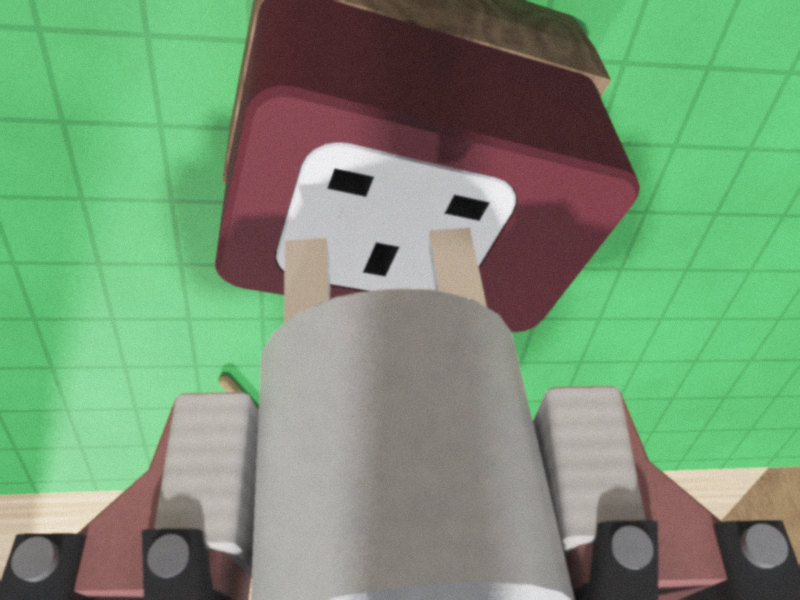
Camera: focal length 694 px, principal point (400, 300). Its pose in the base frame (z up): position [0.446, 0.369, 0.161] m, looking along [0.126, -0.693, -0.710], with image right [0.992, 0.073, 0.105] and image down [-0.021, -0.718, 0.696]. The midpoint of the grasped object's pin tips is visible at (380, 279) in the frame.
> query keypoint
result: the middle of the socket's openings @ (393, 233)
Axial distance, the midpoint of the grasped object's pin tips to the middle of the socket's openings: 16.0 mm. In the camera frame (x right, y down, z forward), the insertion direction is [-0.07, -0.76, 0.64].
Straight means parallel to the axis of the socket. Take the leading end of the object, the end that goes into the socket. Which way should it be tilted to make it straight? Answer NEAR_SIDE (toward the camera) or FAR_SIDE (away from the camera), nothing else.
FAR_SIDE
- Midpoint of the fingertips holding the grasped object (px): (398, 419)
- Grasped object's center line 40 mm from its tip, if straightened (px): (397, 509)
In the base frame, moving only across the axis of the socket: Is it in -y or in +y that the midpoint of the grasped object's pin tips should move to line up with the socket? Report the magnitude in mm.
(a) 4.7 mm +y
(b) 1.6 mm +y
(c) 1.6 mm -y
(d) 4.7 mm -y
d
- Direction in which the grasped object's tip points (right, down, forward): [-0.09, -0.78, 0.62]
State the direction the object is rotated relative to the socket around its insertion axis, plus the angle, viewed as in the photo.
counterclockwise, 20°
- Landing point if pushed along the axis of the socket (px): (375, 214)
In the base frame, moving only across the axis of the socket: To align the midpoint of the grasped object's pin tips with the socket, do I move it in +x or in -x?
+x
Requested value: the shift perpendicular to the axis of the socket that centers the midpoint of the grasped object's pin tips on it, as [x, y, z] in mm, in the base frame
[3.6, -4.7, -0.4]
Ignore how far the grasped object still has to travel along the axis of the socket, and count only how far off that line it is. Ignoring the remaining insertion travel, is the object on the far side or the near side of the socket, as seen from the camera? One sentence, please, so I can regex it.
It is on the near side.
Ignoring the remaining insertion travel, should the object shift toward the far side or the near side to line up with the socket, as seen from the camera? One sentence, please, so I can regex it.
It should shift toward the far side.
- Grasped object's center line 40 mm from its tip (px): (402, 513)
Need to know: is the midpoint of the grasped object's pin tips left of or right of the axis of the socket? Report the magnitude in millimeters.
Left, 3.0 mm
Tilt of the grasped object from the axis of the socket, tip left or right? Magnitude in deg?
Left, 1 degree
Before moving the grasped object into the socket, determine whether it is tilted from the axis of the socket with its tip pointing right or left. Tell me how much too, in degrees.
Left, 1 degree
